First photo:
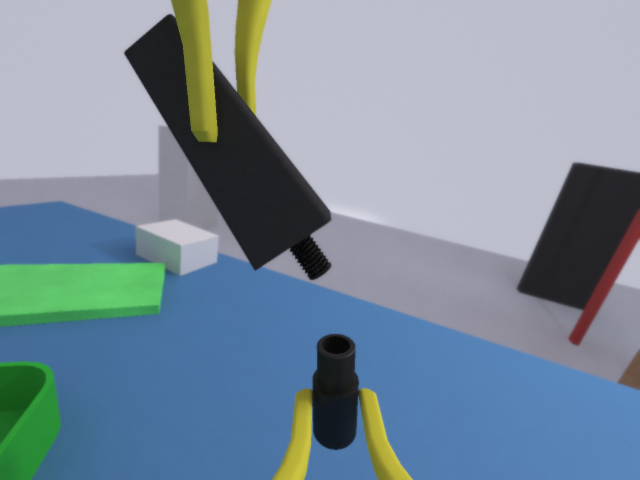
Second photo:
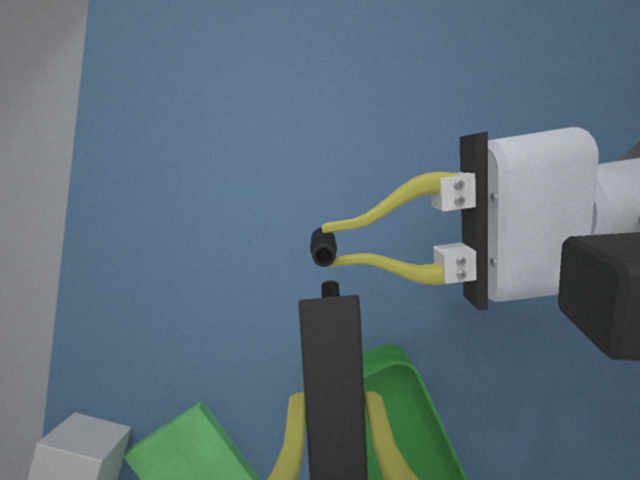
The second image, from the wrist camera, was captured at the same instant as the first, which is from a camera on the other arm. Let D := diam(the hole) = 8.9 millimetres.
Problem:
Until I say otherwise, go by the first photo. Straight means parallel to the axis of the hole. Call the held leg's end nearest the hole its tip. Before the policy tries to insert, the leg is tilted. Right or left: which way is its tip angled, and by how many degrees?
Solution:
Right, 34 degrees

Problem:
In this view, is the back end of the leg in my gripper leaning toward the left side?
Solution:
Yes

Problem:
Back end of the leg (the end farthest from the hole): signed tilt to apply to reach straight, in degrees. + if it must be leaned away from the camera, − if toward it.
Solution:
-3°

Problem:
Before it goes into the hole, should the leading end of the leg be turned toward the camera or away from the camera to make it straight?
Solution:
away

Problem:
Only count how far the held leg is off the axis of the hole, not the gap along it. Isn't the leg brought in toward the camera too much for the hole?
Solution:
Yes

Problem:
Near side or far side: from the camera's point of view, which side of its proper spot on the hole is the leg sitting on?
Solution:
Near side
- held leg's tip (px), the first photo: (320, 272)
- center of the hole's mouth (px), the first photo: (336, 344)
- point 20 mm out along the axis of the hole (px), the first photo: (337, 287)
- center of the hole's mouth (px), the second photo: (324, 256)
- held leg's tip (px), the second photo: (330, 284)
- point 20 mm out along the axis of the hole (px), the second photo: (324, 270)
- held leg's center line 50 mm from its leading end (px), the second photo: (337, 420)
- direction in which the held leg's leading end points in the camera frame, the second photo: [-0.02, -0.76, 0.65]
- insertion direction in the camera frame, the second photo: [-0.01, -0.26, 0.97]
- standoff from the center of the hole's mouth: 26 mm
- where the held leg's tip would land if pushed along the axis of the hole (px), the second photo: (328, 264)
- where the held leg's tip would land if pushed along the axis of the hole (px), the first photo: (320, 347)

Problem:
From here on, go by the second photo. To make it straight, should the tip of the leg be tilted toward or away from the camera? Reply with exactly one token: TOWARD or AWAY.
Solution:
AWAY
